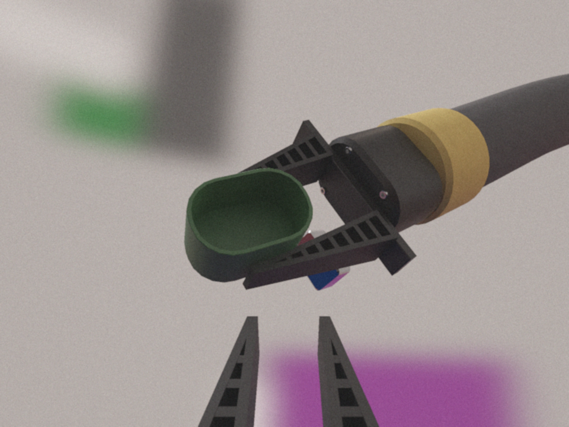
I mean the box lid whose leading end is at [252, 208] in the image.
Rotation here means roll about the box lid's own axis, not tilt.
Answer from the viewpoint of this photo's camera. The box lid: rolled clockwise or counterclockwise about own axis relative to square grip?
Clockwise
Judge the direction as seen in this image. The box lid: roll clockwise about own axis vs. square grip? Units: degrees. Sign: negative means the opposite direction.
7.9
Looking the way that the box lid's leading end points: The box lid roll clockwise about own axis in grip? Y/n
No
